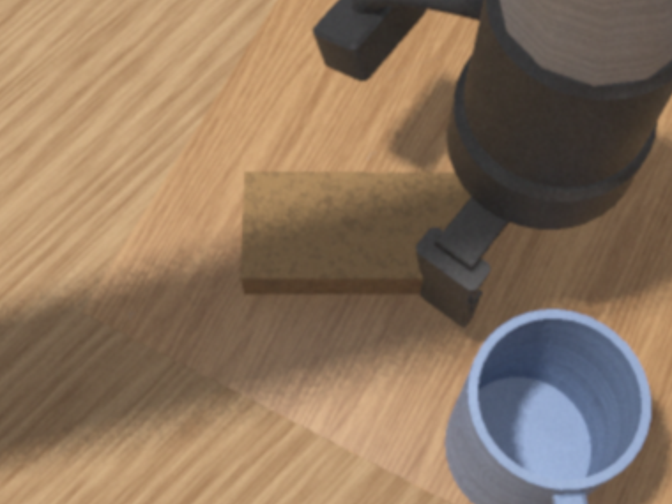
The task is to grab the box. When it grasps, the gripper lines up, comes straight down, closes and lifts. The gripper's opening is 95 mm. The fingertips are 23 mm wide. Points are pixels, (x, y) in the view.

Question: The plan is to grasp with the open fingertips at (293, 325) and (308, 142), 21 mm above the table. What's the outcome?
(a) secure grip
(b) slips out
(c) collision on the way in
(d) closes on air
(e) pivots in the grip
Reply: a
